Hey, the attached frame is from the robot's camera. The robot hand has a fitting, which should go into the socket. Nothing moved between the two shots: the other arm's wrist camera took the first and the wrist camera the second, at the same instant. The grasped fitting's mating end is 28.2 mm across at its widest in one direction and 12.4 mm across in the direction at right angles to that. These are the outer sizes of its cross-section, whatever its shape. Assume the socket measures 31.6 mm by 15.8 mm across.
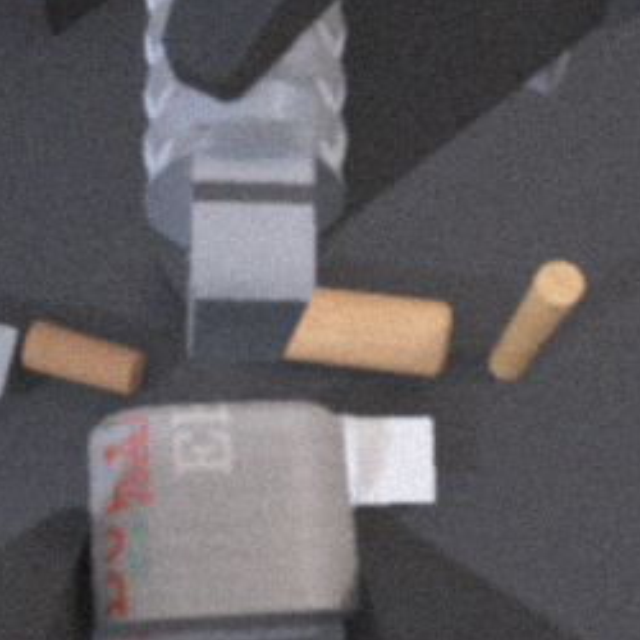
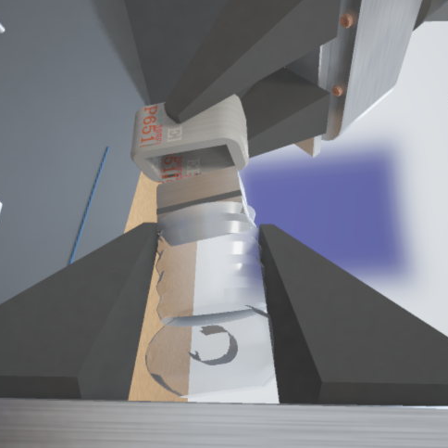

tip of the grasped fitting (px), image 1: (243, 333)
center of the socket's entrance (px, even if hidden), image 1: (207, 455)
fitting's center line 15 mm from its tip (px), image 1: (243, 207)
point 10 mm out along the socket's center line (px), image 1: (202, 373)
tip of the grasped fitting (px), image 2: (200, 184)
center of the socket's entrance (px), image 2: (191, 163)
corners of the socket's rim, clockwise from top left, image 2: (144, 158), (226, 144), (236, 167), (160, 179)
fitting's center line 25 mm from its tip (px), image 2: (207, 250)
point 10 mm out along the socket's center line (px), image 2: (190, 185)
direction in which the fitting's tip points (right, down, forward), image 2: [-0.10, -0.84, 0.54]
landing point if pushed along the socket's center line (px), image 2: (200, 154)
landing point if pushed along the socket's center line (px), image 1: (251, 441)

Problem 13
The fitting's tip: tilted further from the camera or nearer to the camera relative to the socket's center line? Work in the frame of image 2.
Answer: further

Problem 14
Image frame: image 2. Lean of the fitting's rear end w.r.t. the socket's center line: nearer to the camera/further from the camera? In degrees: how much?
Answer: 5° nearer

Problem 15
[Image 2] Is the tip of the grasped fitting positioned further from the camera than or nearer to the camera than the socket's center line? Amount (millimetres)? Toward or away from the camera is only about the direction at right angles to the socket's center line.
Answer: 6.1 mm nearer

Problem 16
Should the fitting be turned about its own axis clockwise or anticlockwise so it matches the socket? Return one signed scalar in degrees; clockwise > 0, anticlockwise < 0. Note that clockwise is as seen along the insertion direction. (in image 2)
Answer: -1

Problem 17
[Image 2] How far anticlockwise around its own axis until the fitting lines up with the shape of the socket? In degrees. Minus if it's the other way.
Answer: +1

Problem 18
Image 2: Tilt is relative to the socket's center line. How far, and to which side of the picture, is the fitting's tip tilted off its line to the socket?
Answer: 5° to the left

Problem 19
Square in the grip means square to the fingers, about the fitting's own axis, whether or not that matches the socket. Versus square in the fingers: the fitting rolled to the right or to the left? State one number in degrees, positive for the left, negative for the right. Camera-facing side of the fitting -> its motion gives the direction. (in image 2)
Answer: +15

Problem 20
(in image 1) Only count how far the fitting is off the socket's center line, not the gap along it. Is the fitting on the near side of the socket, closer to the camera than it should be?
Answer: Yes

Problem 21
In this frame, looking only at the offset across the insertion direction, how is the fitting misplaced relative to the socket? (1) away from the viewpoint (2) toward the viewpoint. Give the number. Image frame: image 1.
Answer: 2
